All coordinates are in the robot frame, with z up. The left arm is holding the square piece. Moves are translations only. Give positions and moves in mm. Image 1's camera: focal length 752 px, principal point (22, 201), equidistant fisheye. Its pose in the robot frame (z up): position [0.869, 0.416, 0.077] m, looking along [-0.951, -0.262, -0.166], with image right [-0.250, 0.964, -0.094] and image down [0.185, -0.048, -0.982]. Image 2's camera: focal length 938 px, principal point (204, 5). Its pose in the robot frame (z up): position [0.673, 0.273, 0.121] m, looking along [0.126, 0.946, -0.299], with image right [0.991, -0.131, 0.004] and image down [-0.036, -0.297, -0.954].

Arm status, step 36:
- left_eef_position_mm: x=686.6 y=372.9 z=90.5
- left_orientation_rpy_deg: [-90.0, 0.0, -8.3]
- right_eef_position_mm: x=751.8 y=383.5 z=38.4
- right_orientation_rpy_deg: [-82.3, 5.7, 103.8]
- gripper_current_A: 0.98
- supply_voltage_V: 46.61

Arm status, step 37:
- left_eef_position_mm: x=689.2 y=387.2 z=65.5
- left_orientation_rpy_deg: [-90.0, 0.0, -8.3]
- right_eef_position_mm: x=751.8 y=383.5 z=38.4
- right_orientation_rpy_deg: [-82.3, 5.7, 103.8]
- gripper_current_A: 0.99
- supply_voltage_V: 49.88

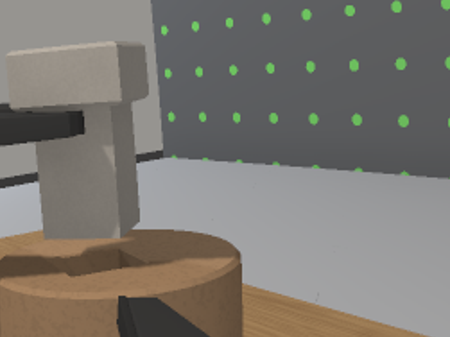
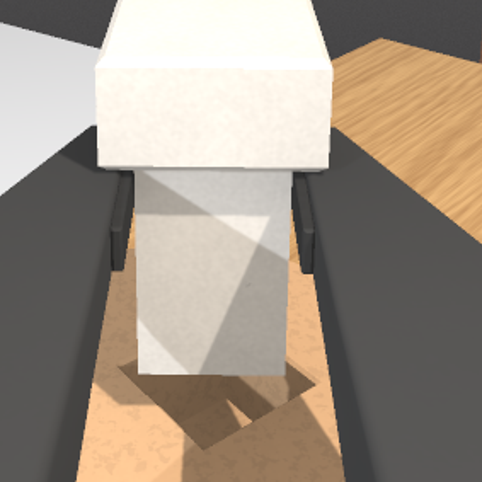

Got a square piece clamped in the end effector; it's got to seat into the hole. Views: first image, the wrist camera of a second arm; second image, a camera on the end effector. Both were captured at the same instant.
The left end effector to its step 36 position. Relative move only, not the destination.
x=-2.6 y=-14.3 z=25.0
